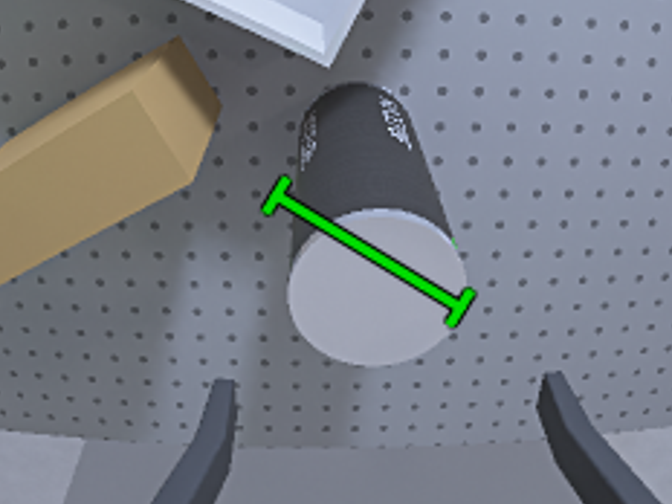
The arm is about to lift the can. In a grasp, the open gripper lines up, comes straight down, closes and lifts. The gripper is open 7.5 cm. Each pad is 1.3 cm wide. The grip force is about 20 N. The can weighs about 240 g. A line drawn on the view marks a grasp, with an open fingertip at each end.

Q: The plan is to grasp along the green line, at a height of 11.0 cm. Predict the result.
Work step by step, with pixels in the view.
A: Open fingertips: (276, 195) and (460, 307)
Way in: clear.
The fingers overlap it by 2.4 cm from their tips.
Width at the pads: 5.2 cm
Once gripped, the pads press on it head-on.
Weight: about 240 g
Center of mass: (364, 197), 0.0 cm horizontally from the middle of where it's gripped
The pads can hold that.
Answer: It's held firmly, and lifts cleanly.
